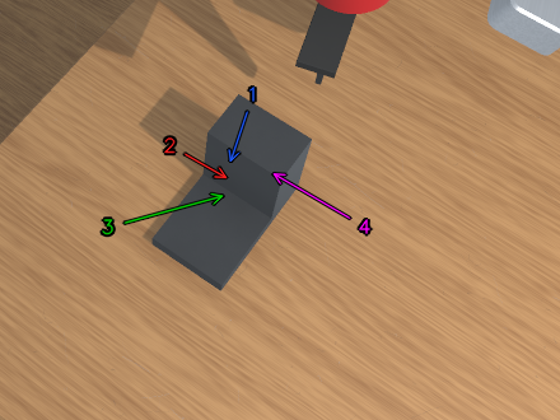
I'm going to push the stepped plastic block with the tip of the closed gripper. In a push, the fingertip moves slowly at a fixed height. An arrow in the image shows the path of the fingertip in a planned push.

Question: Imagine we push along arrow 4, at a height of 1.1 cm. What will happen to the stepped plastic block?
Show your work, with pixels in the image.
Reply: The push goes from (349, 218) to (274, 174).
In the image, it goes mostly left.
The center of mass is at (245, 175). Projected to the push's height, it's at (243, 187).
The push's line passes above the center of mass.
Pushing left, above the center of mass, turns it counterclockwise.
Answer: It slides, and turns counterclockwise by about 20° (seen from above).
